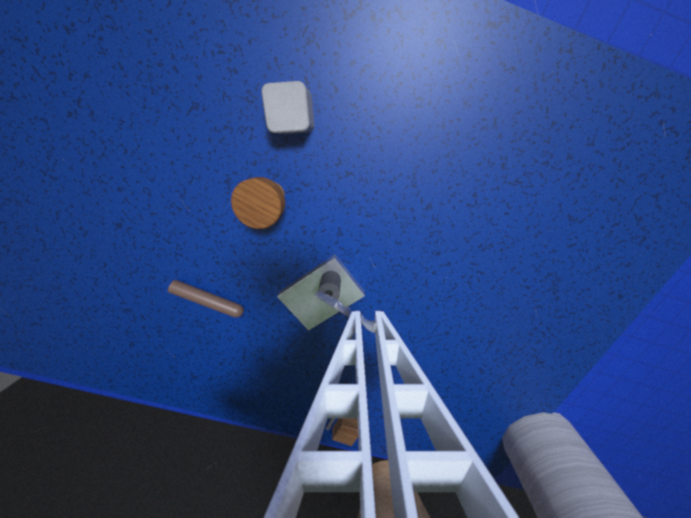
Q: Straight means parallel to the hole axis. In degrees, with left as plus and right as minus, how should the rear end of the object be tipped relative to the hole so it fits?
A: +25°

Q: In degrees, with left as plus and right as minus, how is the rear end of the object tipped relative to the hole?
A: -25°

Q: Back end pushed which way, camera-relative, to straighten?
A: Away from the camera.

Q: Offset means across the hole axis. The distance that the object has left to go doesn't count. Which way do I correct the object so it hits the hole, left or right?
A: right

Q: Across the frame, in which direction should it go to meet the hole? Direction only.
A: right
